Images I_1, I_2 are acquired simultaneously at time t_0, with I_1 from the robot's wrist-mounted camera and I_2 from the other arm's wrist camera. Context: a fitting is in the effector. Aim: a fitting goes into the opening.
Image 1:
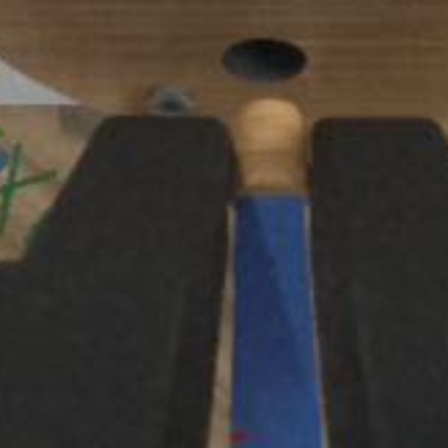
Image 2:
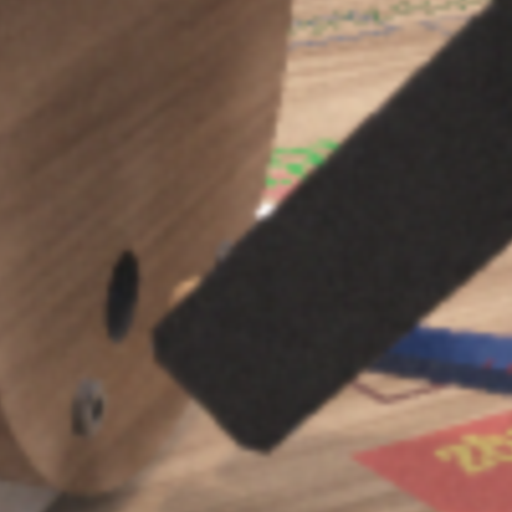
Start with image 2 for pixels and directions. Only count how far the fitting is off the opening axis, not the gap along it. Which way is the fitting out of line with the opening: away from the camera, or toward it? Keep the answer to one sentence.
It is out of line away from the camera.
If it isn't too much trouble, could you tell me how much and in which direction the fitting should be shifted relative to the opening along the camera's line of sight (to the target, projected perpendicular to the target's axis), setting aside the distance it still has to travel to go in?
0.9 mm toward the camera
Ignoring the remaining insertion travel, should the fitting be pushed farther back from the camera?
No.
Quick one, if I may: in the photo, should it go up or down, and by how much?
Up, 1.2 mm
